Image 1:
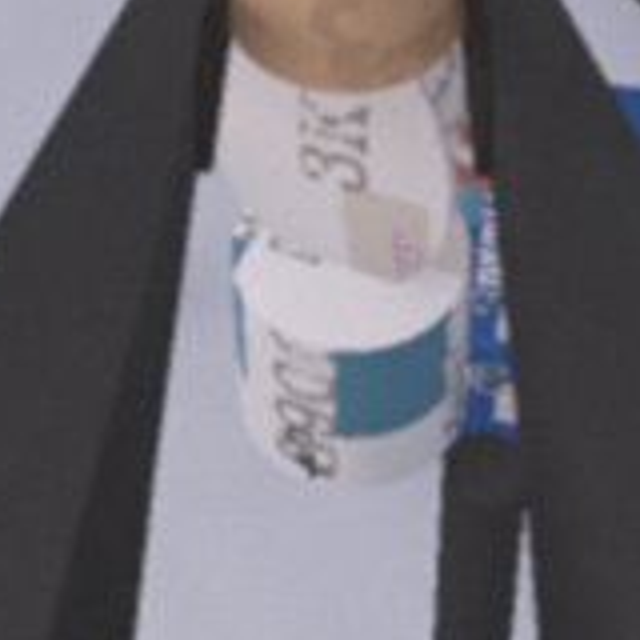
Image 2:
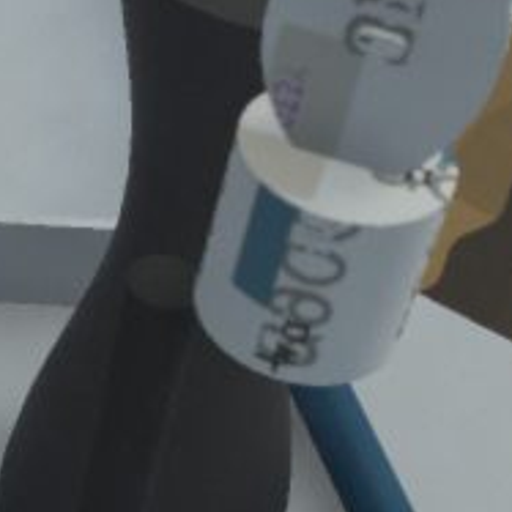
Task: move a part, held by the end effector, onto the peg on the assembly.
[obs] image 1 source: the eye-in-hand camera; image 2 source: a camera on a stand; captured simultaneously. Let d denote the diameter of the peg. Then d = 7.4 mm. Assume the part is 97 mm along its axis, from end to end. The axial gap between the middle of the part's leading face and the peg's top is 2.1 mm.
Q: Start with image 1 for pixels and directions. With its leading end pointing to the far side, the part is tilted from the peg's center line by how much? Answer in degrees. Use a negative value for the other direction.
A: 0
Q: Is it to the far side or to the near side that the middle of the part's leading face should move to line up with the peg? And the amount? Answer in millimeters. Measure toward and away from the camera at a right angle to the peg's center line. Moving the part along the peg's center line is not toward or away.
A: near side, 5.3 mm
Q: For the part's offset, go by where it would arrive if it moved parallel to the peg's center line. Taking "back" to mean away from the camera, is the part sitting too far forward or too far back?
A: too far back
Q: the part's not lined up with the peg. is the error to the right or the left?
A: to the left
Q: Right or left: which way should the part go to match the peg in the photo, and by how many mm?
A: Right, 11.5 mm
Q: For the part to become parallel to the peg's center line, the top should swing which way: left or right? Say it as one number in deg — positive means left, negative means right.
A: -1
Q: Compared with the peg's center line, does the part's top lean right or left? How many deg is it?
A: left, 1°
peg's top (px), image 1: (485, 468)
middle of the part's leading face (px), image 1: (352, 393)
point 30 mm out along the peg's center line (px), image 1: (501, 249)
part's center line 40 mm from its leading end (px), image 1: (348, 85)
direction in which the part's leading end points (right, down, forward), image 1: [0.02, 0.74, 0.67]
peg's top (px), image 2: (165, 281)
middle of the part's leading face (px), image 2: (296, 312)
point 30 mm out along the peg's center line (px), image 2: (224, 30)
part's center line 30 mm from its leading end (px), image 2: (376, 59)
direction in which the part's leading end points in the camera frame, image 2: [-0.09, 0.72, 0.68]
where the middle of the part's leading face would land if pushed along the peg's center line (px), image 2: (291, 328)
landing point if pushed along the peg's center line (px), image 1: (352, 407)
